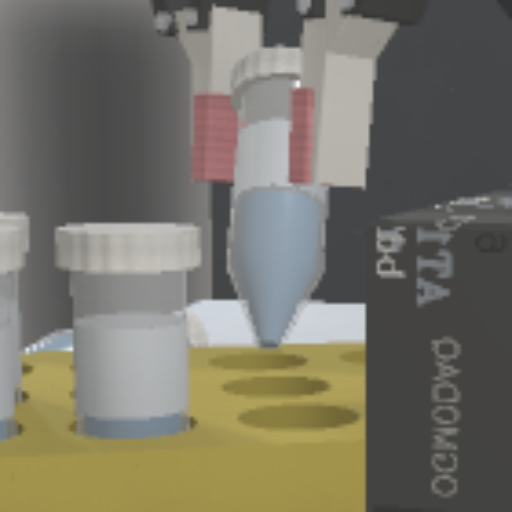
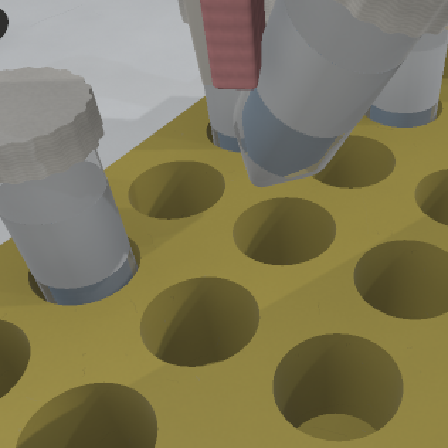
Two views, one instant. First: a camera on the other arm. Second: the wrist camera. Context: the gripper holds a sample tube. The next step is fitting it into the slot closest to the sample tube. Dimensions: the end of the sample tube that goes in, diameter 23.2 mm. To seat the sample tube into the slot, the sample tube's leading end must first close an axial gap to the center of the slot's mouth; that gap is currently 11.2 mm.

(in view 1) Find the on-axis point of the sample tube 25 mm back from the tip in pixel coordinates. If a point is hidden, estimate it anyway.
(276, 251)
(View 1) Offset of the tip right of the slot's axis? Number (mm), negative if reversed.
-2
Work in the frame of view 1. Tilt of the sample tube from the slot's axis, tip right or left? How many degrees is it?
4° left
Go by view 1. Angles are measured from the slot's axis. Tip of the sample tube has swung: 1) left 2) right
1
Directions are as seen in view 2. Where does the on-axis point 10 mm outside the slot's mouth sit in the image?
(282, 197)
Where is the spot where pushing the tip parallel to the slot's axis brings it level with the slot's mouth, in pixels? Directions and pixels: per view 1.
(269, 393)
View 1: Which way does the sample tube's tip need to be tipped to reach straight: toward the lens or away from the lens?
Away from the lens, by 32°.
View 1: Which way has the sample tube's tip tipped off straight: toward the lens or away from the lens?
Toward the lens, by 32°.
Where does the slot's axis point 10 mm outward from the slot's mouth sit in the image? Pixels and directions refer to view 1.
(276, 345)
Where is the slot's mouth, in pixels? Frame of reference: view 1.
(276, 386)
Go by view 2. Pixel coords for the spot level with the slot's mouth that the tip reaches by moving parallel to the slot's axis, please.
(263, 212)
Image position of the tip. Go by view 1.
(268, 347)
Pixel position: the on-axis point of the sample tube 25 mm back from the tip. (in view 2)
(291, 118)
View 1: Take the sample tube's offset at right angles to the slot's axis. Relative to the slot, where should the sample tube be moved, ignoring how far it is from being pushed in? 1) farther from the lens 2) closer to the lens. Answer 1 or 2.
1
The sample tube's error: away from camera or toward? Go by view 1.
Toward the camera.
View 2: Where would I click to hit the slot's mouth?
(284, 229)
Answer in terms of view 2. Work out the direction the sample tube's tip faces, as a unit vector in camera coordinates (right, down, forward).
[-0.36, 0.23, 0.90]
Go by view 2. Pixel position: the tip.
(259, 176)
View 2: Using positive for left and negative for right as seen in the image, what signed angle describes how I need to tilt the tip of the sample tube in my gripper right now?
-19°
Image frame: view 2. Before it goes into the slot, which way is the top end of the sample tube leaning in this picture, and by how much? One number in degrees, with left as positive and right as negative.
-19°
